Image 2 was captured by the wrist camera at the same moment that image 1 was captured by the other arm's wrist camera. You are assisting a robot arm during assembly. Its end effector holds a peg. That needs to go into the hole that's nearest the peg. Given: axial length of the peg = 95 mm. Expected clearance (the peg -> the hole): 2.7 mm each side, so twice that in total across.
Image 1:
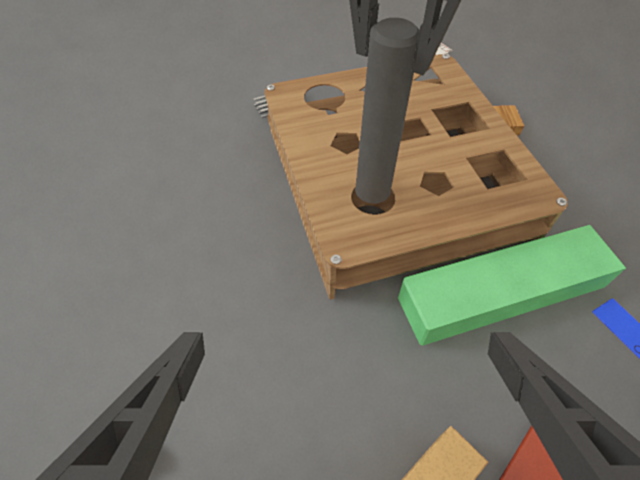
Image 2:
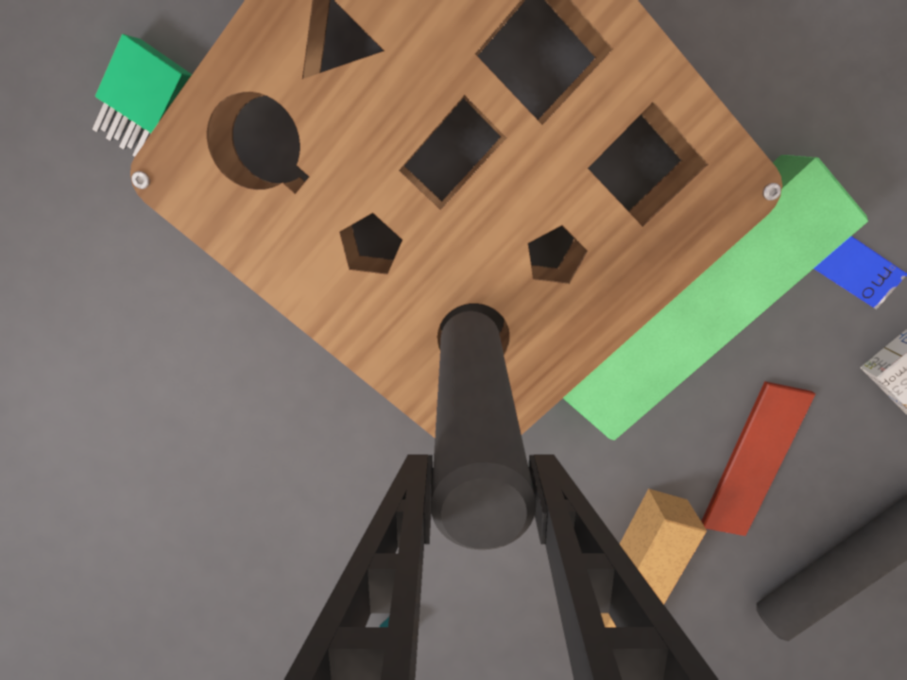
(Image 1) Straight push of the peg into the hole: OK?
Yes. It's lined up and straight, so push it straight in.
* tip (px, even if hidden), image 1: (372, 192)
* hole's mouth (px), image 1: (373, 197)
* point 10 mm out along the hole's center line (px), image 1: (375, 185)
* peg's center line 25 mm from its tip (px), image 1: (377, 159)
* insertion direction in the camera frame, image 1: [-0.01, 0.57, 0.82]
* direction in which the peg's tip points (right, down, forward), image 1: [-0.01, 0.57, 0.82]
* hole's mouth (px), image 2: (473, 337)
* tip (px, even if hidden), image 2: (470, 337)
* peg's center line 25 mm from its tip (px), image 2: (472, 366)
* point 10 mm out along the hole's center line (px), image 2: (474, 348)
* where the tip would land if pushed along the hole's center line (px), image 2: (469, 334)
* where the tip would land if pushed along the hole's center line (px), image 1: (372, 195)
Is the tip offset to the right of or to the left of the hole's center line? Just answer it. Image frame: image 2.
left
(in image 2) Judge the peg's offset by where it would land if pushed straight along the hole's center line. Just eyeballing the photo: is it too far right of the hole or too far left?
It's too far left.
